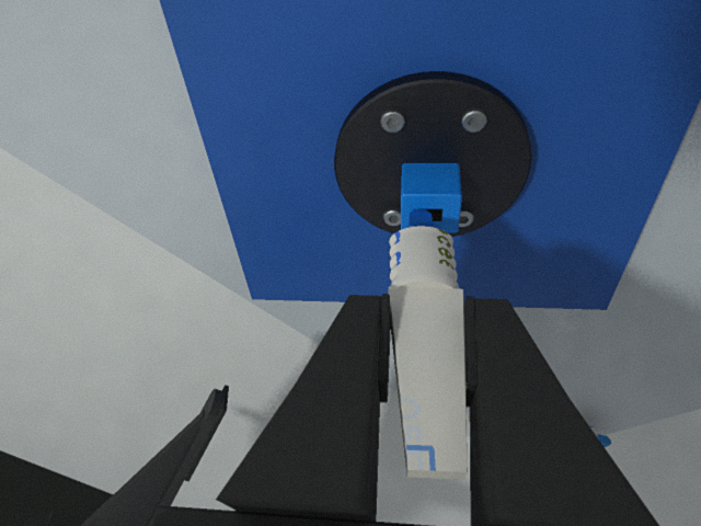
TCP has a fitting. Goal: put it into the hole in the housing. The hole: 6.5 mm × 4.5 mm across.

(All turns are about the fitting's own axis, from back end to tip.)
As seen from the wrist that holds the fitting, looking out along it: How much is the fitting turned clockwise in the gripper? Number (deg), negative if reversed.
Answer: +4
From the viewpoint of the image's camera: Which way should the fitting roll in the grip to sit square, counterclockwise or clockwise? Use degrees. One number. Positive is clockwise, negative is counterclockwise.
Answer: -4
